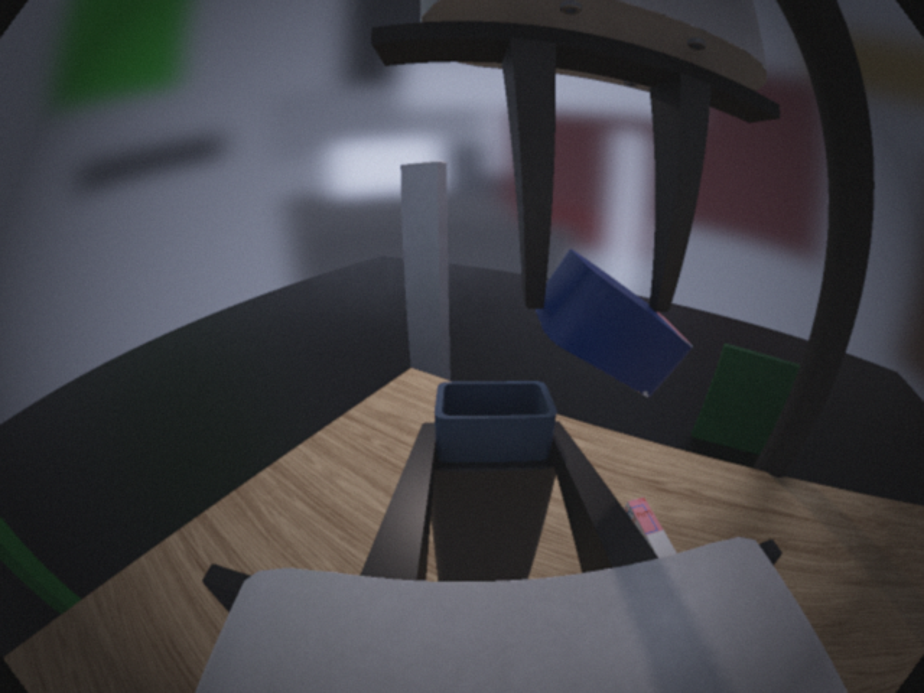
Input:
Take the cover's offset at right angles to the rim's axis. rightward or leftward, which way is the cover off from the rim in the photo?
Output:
rightward
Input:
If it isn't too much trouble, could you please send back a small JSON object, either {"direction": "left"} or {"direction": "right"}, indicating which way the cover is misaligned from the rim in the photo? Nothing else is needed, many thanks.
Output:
{"direction": "right"}
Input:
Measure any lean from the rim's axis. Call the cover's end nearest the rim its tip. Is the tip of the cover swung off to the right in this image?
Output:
No.
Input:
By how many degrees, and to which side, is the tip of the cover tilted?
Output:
30° to the left
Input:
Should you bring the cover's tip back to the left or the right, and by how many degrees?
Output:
The right, 30°
